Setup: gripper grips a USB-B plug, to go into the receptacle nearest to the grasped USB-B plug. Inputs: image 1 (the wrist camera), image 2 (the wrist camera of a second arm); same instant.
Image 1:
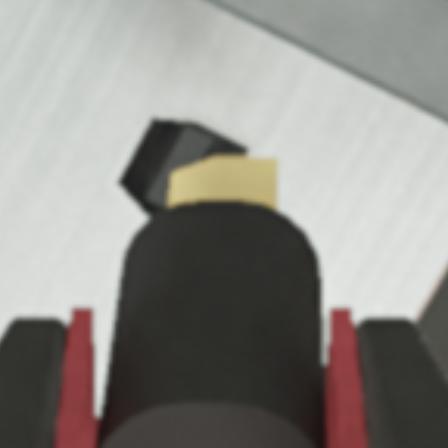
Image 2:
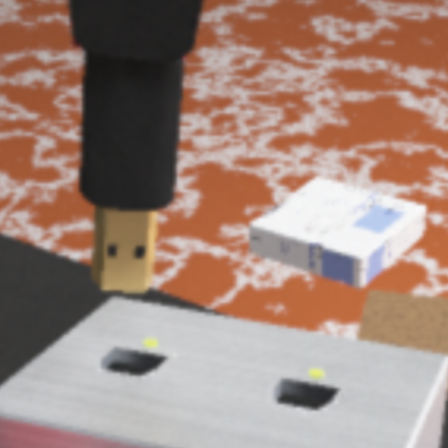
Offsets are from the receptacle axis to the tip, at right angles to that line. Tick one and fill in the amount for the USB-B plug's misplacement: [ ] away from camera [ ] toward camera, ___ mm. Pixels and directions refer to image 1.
Toward camera, 1 mm

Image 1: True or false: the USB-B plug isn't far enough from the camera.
True

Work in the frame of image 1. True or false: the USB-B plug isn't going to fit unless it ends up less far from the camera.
False

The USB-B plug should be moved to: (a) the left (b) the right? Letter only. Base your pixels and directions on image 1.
a

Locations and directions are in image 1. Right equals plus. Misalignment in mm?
3 mm

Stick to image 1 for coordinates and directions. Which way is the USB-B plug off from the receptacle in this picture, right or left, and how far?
Right, 3 mm

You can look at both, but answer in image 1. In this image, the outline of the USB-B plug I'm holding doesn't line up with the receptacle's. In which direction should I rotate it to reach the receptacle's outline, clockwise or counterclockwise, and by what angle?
Clockwise, 27.7°.

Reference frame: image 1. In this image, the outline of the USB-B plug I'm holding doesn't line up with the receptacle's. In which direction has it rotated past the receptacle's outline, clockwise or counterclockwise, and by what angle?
Counterclockwise, 27.7°.

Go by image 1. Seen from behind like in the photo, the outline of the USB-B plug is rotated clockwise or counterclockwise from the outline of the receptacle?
counterclockwise

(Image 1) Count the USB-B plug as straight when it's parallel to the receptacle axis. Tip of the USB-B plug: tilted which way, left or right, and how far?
1.5° to the right

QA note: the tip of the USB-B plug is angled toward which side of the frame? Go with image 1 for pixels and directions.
Right

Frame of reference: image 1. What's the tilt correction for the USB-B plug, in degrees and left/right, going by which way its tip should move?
1.5° left

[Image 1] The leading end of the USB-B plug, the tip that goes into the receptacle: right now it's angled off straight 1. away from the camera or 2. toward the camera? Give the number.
2

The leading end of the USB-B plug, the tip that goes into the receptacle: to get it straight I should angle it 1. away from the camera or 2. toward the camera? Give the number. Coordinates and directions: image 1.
1

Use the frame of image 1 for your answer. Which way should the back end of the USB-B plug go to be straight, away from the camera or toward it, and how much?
Toward the camera, 3.3 degrees.
